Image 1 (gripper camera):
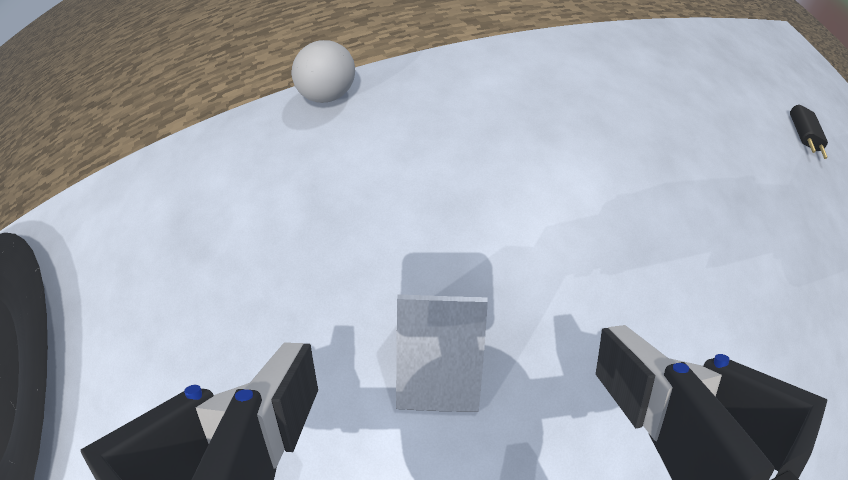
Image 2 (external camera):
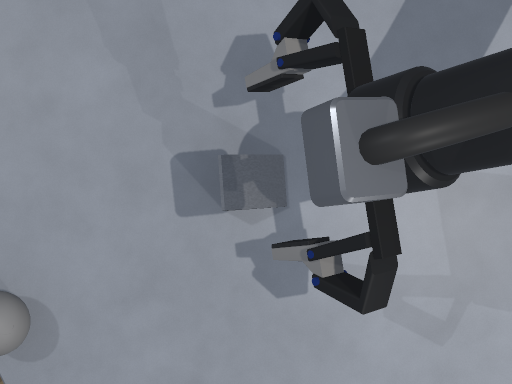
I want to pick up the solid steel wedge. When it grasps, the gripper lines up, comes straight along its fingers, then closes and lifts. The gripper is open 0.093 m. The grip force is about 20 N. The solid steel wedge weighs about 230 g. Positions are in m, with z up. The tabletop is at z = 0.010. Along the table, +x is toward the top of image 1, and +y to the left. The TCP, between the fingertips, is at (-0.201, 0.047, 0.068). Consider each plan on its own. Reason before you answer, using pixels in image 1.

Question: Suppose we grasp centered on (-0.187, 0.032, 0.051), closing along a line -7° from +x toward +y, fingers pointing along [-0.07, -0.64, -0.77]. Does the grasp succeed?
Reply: Open fingertips: (486, 461) and (500, 225)
Their height above the table: 0.041 m
Way in: clear.
Between the pads: nothing. They close 0.004 m short of it.
Answer: No.

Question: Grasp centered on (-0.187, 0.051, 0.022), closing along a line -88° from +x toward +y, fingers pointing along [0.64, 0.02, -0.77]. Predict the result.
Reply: Open fingertips: (337, 354) and (547, 345)
Their height above the table: 0.012 m
Way in: clear.
The fingers overlap it by 0.008 m from their tips.
Width at the pads: 0.037 m
Once gripped, the pads press on it head-on.
Weight: about 230 g
Center of mass: (440, 345)
The pads can hold that.
Answer: It's held firmly, and lifts cleanly.
